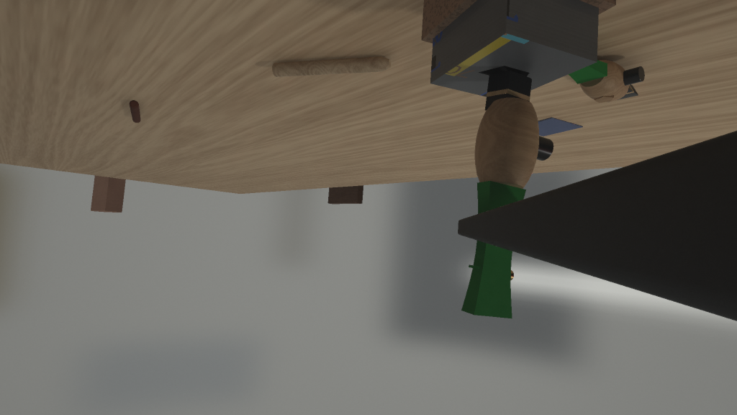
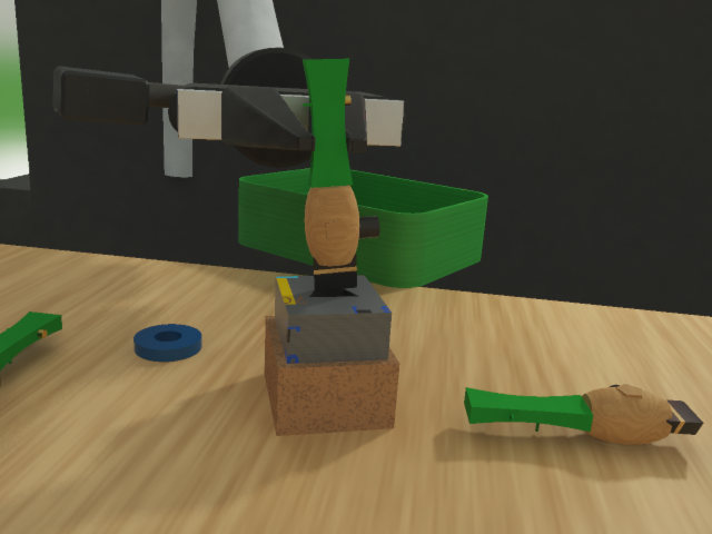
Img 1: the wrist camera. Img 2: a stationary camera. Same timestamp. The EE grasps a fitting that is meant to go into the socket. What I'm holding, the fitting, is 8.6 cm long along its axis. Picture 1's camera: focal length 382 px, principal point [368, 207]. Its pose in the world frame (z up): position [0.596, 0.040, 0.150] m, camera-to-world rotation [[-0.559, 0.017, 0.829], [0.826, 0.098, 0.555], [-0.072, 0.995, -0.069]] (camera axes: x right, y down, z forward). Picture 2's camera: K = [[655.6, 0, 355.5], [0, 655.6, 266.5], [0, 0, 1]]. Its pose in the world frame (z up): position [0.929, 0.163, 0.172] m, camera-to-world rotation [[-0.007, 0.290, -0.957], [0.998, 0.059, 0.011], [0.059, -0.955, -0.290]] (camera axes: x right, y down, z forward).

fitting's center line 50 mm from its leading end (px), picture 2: [329, 160]
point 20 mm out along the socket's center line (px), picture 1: [505, 126]
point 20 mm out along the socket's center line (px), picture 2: [334, 244]

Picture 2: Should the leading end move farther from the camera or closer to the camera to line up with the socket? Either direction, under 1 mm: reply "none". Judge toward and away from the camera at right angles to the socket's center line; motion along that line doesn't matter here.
closer

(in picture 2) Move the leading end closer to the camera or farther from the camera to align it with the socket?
closer
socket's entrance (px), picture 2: [332, 292]
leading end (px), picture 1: [514, 77]
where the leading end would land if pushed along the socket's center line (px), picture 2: [334, 291]
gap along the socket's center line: 1.8 mm
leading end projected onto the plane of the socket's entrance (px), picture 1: [514, 72]
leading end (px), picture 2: [334, 286]

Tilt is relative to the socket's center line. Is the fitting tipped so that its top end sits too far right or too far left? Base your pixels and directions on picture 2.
left

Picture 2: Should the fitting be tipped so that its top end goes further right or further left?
right
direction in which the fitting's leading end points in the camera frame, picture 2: [0.03, 0.95, 0.30]
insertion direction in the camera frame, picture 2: [-0.06, 0.96, 0.29]
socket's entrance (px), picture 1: [508, 73]
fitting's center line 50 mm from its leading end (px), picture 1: [498, 211]

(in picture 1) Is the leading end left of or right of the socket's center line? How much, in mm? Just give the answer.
right, 2.1 mm

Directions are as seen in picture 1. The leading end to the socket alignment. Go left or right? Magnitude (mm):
left, 2.1 mm

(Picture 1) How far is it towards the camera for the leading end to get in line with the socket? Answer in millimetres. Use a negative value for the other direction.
-0.6
